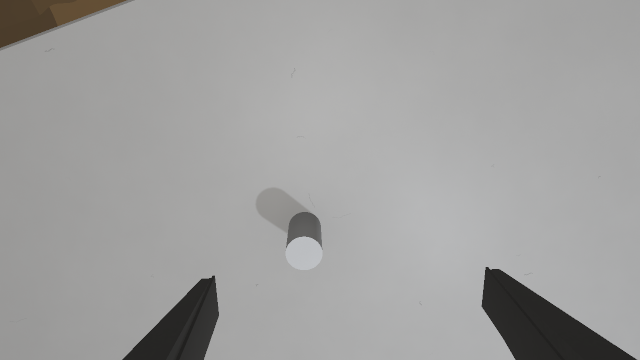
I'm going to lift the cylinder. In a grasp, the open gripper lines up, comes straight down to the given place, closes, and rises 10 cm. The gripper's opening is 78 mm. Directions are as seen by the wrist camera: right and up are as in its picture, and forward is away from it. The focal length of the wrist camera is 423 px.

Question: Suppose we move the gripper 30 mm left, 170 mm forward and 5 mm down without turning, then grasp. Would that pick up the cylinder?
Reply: Yes.

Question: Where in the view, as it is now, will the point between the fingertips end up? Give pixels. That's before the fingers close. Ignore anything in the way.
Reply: (290, 233)
